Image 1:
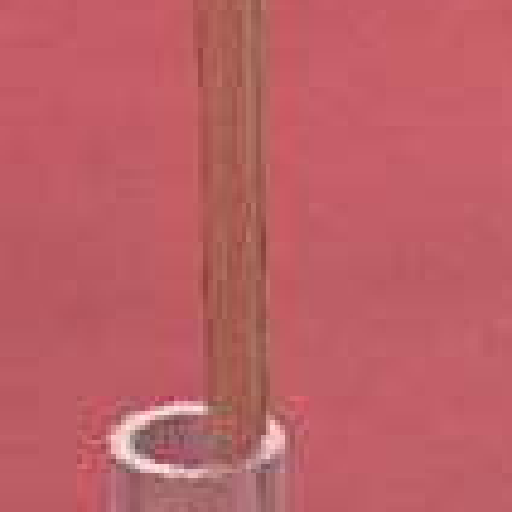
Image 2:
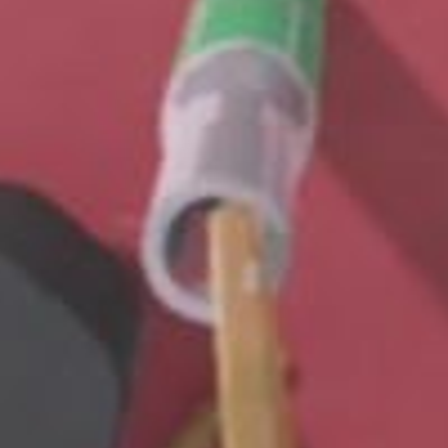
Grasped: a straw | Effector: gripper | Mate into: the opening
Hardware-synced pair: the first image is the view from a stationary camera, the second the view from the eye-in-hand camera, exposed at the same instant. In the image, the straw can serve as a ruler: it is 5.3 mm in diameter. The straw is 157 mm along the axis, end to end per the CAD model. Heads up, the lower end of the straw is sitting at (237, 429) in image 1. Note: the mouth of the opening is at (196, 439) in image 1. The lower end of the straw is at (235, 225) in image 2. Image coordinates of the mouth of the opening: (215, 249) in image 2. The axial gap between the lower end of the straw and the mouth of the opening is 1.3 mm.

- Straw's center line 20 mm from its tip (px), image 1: (233, 215)
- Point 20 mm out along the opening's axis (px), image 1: (190, 216)
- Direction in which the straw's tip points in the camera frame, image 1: [-0.03, 0.84, 0.55]
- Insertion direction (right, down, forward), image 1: [-0.02, 0.88, 0.47]
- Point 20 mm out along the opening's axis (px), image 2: (202, 325)
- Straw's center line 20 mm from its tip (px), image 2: (244, 305)
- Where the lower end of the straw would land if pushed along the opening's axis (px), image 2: (236, 221)
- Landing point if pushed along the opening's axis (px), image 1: (237, 443)

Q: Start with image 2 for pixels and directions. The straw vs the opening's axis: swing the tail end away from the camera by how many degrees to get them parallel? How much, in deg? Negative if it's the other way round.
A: -1

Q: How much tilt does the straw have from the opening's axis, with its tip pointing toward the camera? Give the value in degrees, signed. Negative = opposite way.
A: 1

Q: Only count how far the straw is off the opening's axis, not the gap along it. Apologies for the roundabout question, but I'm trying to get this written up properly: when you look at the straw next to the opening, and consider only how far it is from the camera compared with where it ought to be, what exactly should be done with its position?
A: Move it farther from the camera

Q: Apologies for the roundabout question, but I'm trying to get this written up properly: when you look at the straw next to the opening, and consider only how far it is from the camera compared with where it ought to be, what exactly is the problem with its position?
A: It's too close to the camera

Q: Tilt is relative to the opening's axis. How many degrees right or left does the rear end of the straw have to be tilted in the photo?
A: 5° left.

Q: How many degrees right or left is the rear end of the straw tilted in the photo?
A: 5° right.

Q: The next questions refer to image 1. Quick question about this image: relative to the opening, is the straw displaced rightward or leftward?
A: It's displaced rightward.

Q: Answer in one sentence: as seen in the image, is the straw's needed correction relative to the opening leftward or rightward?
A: Its needed correction is leftward.
